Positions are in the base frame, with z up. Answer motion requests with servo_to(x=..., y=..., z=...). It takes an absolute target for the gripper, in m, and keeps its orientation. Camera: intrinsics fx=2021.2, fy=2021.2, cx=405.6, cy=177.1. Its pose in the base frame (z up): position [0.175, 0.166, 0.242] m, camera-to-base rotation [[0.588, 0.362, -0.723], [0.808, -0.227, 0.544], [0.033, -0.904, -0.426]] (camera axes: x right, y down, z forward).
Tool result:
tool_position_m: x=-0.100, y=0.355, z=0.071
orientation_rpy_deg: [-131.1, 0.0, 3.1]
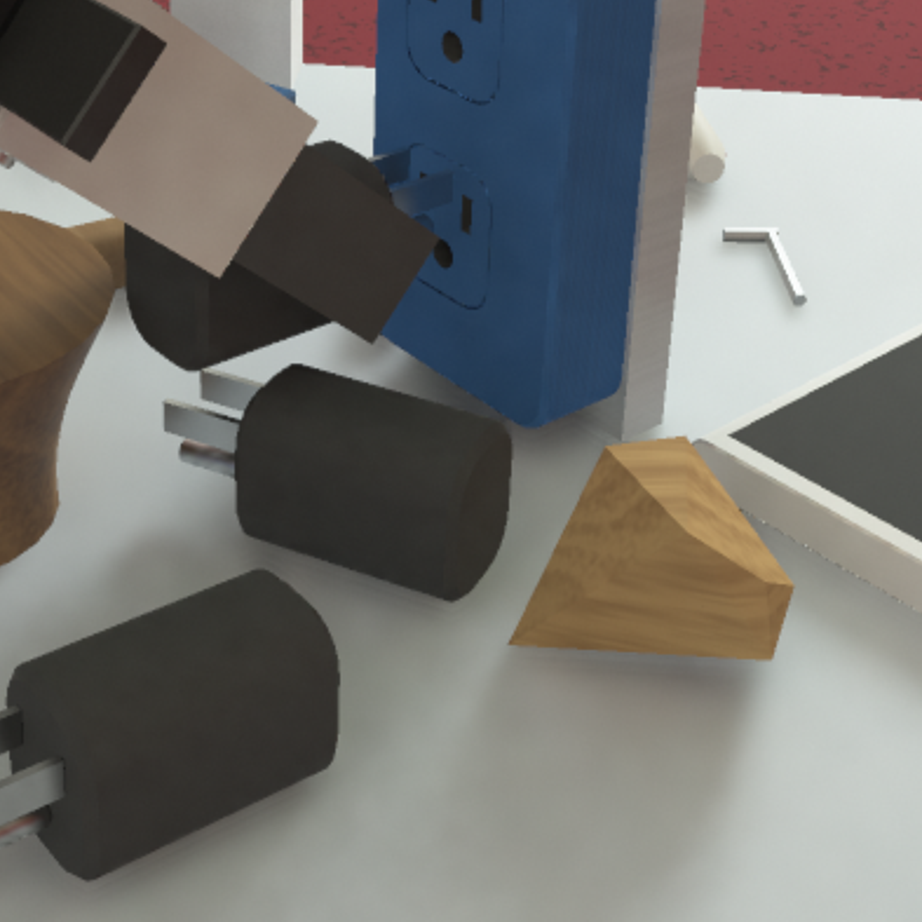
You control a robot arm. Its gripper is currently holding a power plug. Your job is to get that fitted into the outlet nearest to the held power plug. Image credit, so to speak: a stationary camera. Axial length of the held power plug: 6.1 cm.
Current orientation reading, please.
[-131.1, 0.0, 3.1]
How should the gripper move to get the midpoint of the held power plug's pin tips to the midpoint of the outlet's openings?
servo_to(x=-0.101, y=0.360, z=0.063)
